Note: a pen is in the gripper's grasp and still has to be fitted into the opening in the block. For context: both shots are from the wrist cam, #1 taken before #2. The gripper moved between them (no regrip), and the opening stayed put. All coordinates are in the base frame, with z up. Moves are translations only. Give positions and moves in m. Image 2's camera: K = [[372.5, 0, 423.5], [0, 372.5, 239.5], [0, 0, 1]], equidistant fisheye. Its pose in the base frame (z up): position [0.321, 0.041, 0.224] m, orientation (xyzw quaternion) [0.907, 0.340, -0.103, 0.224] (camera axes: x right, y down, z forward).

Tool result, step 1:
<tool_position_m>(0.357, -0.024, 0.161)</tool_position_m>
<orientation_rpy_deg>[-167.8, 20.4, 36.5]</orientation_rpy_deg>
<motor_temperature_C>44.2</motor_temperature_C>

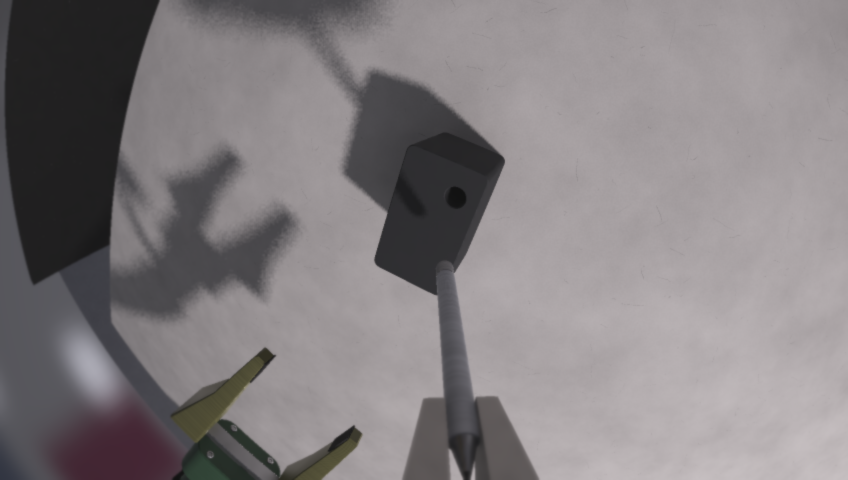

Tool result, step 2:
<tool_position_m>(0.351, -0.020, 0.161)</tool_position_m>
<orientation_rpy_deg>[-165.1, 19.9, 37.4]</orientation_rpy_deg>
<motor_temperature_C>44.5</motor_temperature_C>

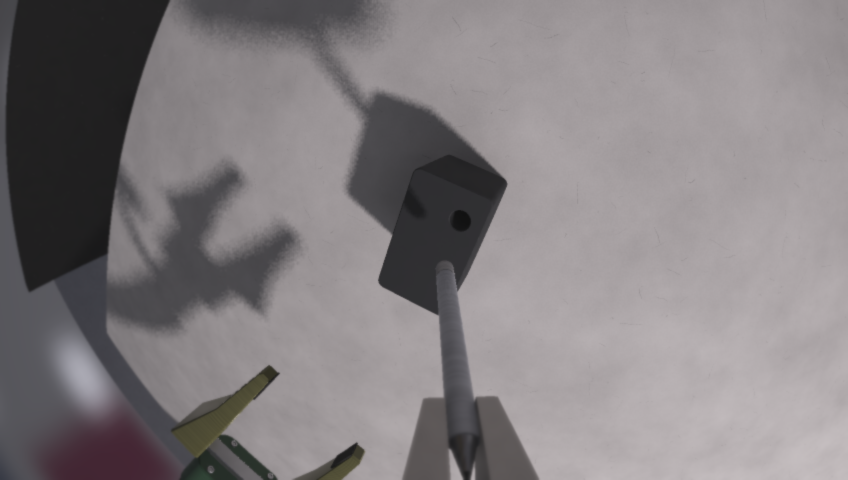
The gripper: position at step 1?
(0.357, -0.024, 0.161)
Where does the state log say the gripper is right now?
(0.351, -0.020, 0.161)
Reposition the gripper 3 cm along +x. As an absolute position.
(0.381, -0.020, 0.161)
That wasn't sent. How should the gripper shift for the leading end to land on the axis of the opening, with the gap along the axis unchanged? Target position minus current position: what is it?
(-0.008, 0.012, 0.000)
